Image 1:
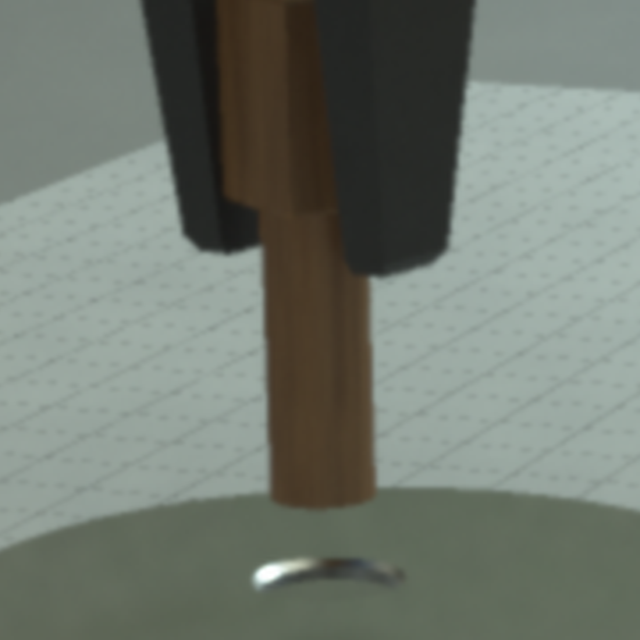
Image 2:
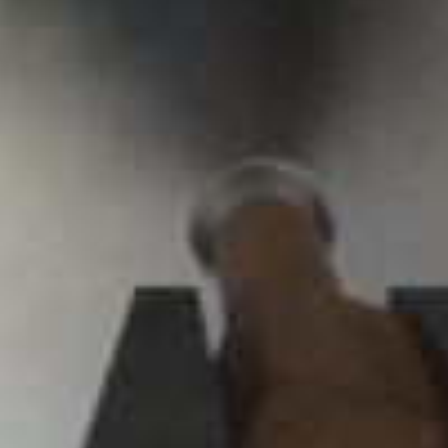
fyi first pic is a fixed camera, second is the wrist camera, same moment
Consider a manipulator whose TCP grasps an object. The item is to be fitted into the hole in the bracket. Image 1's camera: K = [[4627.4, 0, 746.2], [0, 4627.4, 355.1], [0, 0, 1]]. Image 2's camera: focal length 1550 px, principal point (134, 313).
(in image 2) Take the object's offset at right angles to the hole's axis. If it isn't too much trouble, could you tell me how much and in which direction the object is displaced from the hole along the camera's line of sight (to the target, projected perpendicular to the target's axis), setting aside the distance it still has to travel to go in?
1.0 mm toward the camera
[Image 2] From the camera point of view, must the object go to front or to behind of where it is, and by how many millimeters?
To behind, 1.0 mm
